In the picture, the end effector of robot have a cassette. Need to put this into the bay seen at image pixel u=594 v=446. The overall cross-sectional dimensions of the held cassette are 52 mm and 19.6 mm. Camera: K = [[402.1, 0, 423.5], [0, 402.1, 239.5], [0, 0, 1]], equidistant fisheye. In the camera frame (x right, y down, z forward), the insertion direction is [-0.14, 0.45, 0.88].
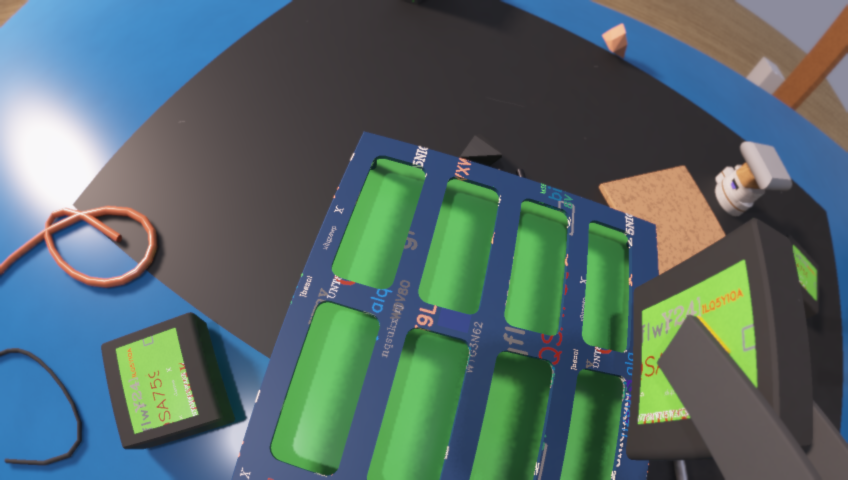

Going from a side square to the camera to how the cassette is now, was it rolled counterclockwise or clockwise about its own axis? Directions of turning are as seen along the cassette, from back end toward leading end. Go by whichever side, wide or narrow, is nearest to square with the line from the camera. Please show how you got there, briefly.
Across its leading end, its midline runs from [647, 457] to [653, 295]
Square to the camera, that would run from [665, 453] to [637, 293]
So it's rolled about 17° clockwise
So: Clockwise
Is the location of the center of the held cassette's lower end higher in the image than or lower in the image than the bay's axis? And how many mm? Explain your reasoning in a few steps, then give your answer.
Leading end at [654, 373], bay at [594, 446]
Gap along the axis ≈ 29.1 mm
Pushed straight in, it lands at [603, 387]
Its miss has a component of 57.0 px up in the image
Scale that way ≈ 2.77 px/mm
Offset = 57.0 / 2.77 = 20.6 mm
So: 20.6 mm higher
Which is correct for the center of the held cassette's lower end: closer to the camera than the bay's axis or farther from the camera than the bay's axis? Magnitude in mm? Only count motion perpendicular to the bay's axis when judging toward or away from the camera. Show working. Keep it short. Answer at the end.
Leading end at [654, 373], bay at [594, 446]
Gap along the axis ≈ 29.1 mm
Pushed straight in, it lands at [603, 387]
Its miss has a component of 13.9 px farther from the camera
Scale that way ≈ 2.38 px/mm
Offset = 13.9 / 2.38 = 5.8 mm
So: 5.8 mm farther
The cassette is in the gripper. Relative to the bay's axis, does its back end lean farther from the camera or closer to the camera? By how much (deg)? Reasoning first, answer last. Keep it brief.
If it were straight, the cassette would be seen about 41° from end-on
It's seen about 45° from end-on
Its back end leans 45 - 41 = 4° farther from the camera, so its leading end points closer to the camera
So: 4° farther
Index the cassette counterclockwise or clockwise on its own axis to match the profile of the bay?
Clockwise
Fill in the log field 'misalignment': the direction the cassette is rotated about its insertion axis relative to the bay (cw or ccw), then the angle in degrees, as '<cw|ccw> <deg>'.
ccw 2
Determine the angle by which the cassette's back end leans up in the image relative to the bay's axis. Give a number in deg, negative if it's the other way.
-1
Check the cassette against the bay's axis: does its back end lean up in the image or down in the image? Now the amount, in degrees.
1° down
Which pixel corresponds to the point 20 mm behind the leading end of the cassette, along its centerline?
[704, 359]
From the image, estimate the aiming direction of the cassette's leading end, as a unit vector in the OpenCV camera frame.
[-0.22, 0.42, 0.88]
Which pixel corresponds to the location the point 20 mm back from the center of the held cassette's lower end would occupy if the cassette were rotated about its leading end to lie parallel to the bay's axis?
[699, 358]
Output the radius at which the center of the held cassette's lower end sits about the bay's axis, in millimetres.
21.4
